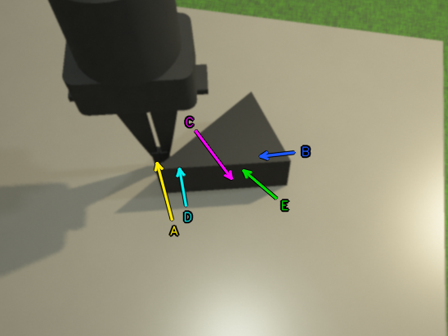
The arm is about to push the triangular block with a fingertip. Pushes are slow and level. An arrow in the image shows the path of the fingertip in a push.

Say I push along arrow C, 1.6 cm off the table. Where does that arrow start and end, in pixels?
From [195, 131] to [231, 178]

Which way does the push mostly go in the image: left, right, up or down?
down

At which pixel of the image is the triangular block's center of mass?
[233, 152]

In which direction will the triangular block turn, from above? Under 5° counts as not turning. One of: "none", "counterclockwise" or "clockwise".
counterclockwise
